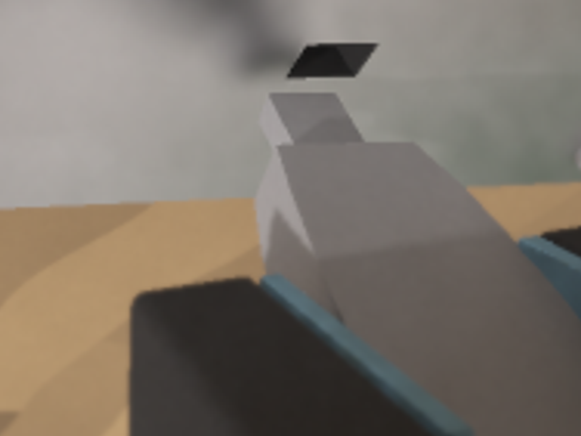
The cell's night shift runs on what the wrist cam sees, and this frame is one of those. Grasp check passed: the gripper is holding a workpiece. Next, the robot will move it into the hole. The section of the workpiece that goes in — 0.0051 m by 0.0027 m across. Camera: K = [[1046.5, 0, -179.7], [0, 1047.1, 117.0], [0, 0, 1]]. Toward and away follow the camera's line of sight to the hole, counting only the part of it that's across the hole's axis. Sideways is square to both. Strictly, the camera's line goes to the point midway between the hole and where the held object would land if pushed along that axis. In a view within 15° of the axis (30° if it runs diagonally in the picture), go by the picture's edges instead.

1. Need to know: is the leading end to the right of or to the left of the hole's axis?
Left
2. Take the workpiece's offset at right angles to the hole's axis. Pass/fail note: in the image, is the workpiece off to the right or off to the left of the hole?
Off to the left
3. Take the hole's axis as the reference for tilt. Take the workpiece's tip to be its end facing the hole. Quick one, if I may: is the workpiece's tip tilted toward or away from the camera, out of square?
Away
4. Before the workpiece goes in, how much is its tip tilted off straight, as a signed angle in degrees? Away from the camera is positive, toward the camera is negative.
+9°
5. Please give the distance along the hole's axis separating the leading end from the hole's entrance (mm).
2.2
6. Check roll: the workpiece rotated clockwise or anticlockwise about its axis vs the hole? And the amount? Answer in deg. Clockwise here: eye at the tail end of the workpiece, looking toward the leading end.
7 degrees anticlockwise
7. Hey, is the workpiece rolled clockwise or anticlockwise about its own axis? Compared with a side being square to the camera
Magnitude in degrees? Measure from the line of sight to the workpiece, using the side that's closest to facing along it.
35 degrees clockwise
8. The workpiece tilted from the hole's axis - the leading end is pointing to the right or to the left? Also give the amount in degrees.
1 degree right
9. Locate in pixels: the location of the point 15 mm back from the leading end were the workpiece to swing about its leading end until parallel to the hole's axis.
[394, 272]
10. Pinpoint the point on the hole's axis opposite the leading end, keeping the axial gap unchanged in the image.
[345, 82]
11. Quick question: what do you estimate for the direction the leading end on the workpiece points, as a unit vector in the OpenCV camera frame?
[-0.03, -0.67, 0.74]
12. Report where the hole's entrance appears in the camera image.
[331, 60]
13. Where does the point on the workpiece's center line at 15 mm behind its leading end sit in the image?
[379, 259]
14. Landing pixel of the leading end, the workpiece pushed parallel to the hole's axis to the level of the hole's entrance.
[283, 84]
